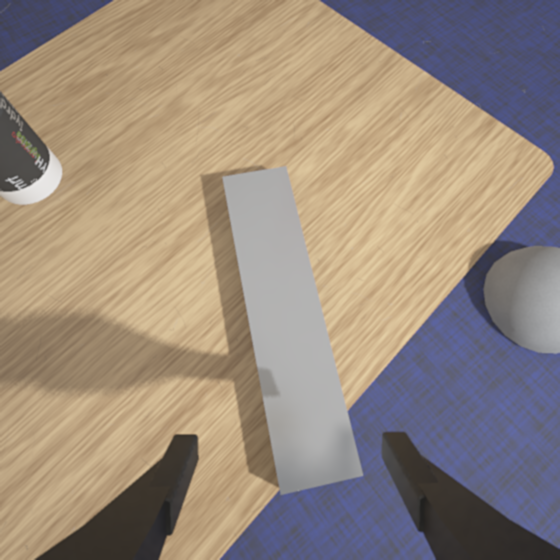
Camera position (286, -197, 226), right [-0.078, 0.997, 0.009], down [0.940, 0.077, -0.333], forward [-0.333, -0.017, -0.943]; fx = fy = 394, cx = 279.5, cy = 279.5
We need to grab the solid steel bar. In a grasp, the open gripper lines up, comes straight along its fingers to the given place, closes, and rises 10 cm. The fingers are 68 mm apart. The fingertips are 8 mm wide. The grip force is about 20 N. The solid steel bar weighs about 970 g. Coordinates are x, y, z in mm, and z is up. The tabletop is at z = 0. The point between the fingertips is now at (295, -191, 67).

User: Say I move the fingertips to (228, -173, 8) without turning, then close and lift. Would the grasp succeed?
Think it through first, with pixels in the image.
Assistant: Open fingertips: (265, 315) and (384, 314)
Their height above the table: 8 mm
Way in: a finger hits the solid steel bar at (262, 328).
Answer: No

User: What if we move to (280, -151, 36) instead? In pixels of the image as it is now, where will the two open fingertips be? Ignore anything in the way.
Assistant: (301, 414) and (450, 412)

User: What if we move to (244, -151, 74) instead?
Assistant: (315, 318) and (486, 317)
